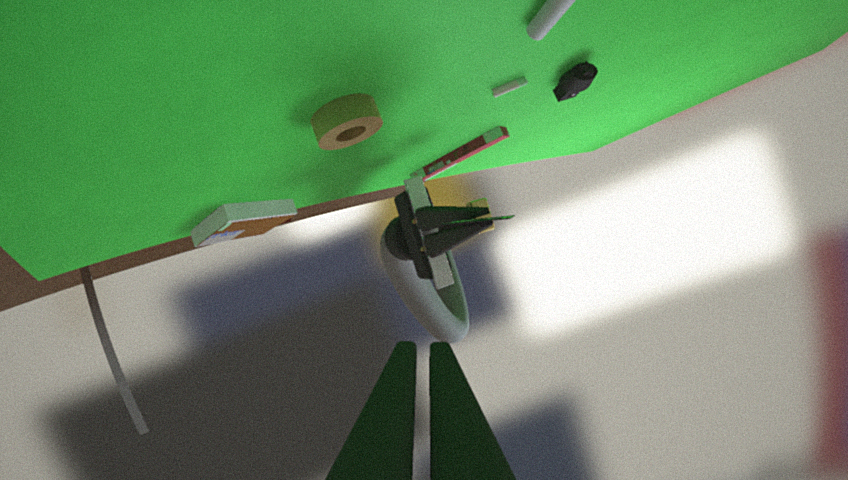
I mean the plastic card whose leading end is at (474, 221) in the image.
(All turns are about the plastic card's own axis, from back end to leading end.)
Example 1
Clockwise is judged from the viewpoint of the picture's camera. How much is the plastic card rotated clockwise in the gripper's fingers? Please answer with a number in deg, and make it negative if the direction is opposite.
11
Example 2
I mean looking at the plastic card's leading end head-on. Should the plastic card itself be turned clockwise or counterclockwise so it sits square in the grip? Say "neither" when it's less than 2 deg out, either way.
counterclockwise
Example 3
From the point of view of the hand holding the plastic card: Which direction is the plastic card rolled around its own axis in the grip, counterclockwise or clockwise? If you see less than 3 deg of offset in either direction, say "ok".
counterclockwise
